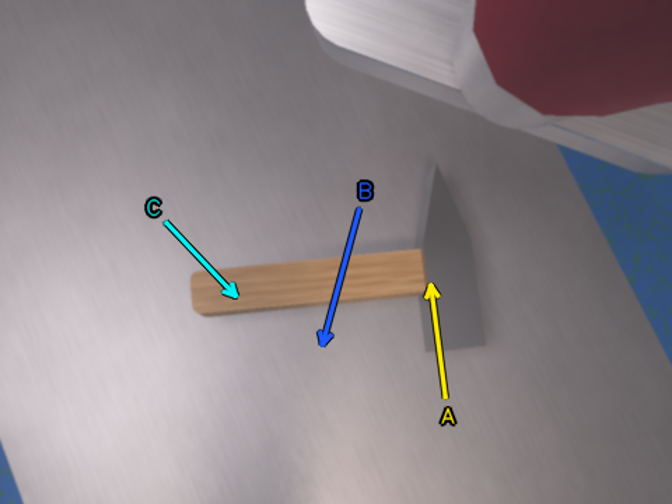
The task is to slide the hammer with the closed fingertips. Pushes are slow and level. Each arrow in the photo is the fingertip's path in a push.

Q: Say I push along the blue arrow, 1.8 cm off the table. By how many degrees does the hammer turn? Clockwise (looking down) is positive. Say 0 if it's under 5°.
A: -45
